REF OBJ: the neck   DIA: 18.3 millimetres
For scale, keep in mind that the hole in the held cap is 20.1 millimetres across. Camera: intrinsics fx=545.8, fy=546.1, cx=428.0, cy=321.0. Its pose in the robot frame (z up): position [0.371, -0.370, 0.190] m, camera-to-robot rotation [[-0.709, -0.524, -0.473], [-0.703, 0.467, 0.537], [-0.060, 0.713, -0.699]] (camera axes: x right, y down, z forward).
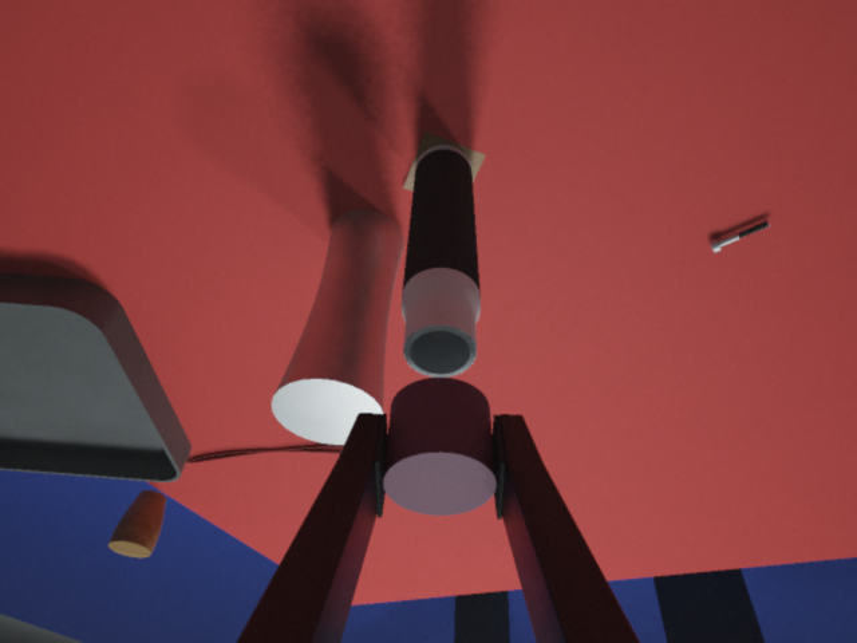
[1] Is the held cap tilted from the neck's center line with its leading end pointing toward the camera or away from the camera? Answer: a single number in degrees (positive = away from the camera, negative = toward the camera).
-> 0
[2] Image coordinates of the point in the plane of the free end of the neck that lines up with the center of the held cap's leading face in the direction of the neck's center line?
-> (440, 375)
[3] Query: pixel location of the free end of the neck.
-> (440, 353)
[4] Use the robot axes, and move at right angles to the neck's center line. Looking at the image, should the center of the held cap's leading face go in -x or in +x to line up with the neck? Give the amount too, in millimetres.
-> 5.9 mm +x
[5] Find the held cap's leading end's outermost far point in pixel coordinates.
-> (439, 440)
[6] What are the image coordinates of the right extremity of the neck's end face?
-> (476, 354)
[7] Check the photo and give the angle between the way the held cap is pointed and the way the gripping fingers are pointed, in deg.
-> 16
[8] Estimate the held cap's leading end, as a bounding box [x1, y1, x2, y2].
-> [390, 376, 489, 440]
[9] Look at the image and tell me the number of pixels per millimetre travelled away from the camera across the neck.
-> 2.9
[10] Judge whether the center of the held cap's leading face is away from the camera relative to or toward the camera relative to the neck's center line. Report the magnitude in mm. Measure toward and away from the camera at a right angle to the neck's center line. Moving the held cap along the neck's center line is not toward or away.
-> 8.0 mm away
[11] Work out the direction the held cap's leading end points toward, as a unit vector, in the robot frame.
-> [-0.03, 0.09, -1.00]
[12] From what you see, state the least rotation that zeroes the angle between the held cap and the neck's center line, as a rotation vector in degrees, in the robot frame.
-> [0, 0, 0]
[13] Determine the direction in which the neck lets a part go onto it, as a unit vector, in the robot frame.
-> [-0.03, 0.08, -1.00]
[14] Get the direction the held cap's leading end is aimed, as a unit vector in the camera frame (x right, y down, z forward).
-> [0.02, -0.65, 0.76]
